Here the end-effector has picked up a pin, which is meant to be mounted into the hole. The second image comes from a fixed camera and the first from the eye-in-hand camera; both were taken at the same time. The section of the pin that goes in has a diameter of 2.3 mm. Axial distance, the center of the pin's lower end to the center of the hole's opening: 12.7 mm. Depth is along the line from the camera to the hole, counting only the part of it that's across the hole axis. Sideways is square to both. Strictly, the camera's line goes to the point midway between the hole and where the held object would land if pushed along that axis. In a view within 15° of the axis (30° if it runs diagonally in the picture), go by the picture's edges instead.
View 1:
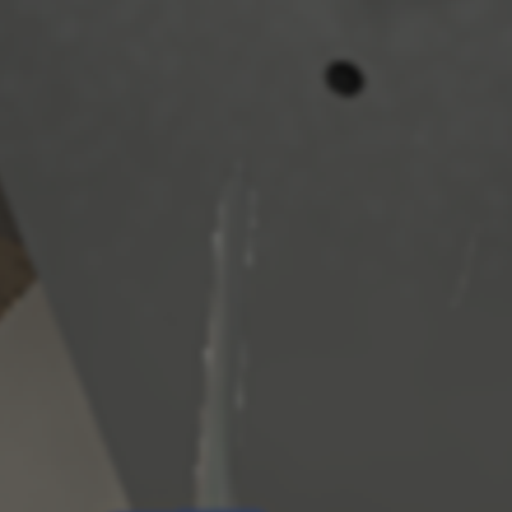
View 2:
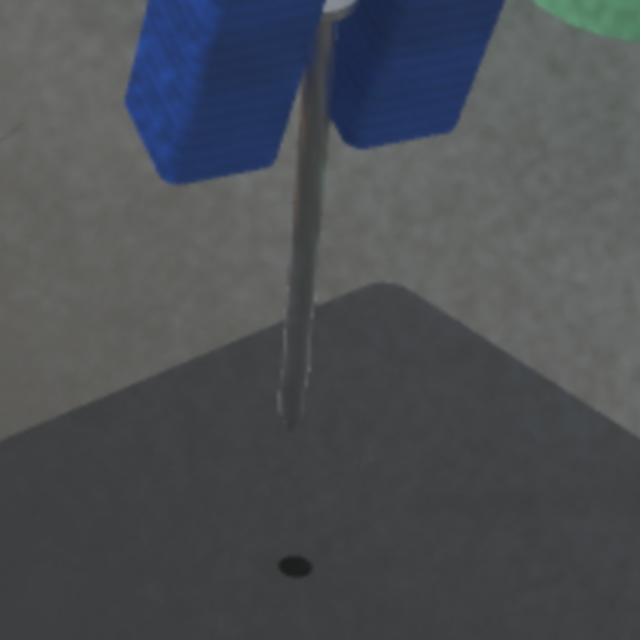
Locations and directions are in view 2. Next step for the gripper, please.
Swing the pin's rear end 19° farther from the camera, pivoting on its leading end. Shift the pin 1.9 mm right and 2.9 mm closer to the camera. Then push it straight in.
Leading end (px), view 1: [239, 163]
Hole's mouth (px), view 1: [344, 78]
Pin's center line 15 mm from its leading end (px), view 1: [228, 319]
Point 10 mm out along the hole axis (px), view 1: [300, 147]
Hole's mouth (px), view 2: [295, 566]
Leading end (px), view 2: [290, 431]
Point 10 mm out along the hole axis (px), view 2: [306, 477]
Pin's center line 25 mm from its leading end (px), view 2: [304, 251]
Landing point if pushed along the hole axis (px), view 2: [276, 544]
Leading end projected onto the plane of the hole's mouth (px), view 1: [299, 75]
